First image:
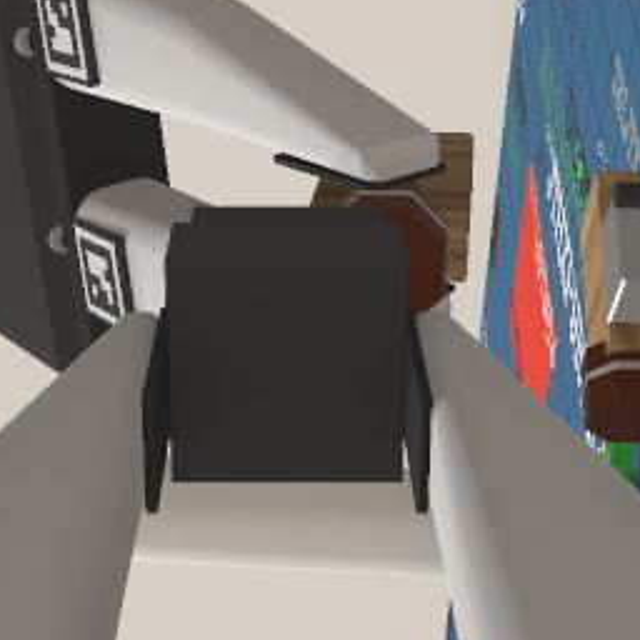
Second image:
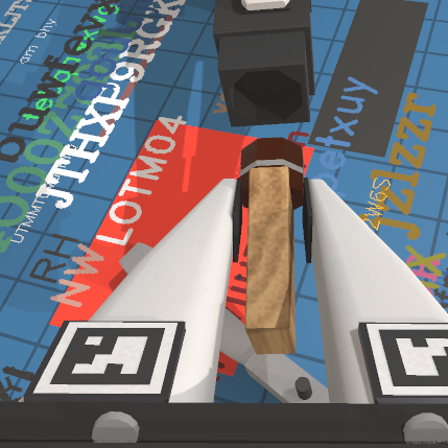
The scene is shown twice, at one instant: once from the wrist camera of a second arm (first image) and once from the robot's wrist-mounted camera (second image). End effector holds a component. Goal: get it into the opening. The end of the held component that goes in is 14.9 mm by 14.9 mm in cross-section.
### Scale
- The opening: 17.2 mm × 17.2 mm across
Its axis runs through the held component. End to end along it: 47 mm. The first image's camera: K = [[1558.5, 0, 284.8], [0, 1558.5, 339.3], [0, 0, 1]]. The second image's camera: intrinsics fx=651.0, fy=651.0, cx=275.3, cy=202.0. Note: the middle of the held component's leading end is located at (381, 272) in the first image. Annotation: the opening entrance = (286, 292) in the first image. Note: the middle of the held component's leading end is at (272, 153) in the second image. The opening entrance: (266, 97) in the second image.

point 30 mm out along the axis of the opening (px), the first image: (286, 214)

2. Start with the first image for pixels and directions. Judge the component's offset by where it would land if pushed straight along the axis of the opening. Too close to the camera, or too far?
Too far.

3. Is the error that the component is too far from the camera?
Yes
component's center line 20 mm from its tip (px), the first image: (392, 219)
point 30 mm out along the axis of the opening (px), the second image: (264, 198)
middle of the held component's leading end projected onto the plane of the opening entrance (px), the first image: (385, 297)
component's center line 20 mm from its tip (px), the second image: (272, 226)
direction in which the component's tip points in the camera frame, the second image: [0.00, -0.88, 0.47]
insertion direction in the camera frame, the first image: [0.00, 0.37, -0.93]

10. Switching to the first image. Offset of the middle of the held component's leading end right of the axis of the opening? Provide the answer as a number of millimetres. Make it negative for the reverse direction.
+11

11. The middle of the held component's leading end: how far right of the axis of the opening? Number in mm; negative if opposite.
+11
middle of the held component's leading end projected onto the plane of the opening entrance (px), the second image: (273, 128)

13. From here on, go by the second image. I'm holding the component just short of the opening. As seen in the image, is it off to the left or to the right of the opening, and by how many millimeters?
To the right, 2 mm

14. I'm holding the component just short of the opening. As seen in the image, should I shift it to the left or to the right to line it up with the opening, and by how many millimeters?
To the left, 2 mm
